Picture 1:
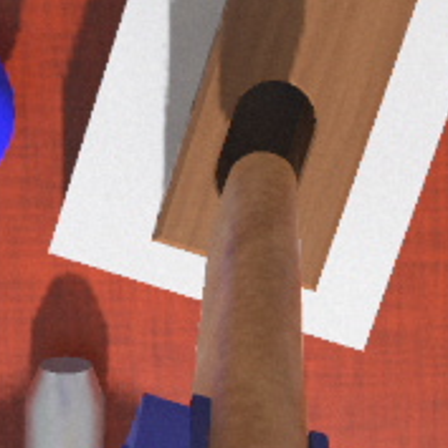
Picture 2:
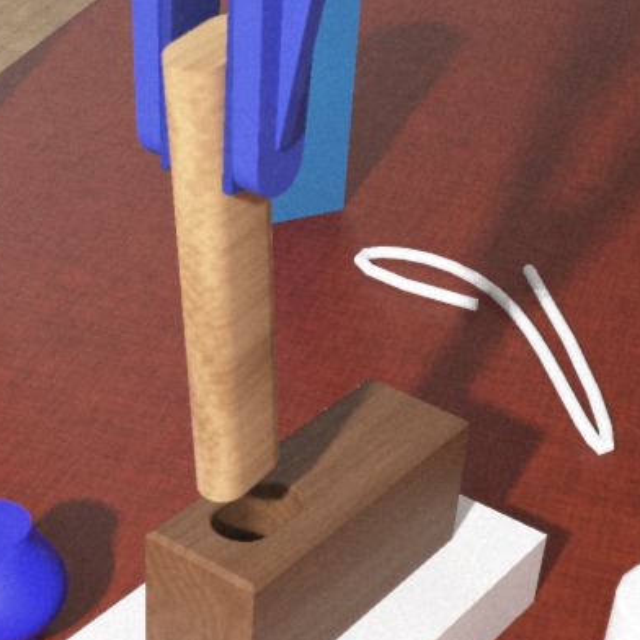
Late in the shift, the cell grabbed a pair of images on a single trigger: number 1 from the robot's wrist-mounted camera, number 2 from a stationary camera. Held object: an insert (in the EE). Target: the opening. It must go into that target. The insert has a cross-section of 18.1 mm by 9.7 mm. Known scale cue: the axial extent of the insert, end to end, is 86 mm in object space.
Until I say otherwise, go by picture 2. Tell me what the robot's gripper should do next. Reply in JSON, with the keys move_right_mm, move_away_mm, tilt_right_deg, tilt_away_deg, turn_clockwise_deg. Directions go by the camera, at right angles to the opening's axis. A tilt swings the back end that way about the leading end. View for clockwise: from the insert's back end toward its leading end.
{"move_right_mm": 4.0, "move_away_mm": 5.5, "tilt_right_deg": 4, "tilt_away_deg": 8, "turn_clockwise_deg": 0}
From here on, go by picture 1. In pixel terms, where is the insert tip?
(252, 211)
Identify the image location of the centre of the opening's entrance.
(265, 148)
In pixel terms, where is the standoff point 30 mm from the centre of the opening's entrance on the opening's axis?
(268, 190)
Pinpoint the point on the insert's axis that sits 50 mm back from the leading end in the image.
(246, 382)
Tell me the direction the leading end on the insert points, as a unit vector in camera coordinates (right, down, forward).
[0.02, -0.34, 0.94]
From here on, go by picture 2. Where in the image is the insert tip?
(237, 470)
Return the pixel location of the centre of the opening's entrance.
(257, 510)
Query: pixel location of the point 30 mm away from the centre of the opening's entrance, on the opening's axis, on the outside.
(264, 378)
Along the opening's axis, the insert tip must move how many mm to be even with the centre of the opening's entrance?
13 mm
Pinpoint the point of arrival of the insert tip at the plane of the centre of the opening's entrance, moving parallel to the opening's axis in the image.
(235, 527)
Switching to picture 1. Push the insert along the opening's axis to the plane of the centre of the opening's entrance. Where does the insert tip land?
(251, 191)
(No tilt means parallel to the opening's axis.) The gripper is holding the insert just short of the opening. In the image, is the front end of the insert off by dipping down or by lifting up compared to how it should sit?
up
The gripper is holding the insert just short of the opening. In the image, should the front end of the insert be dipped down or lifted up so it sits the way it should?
down
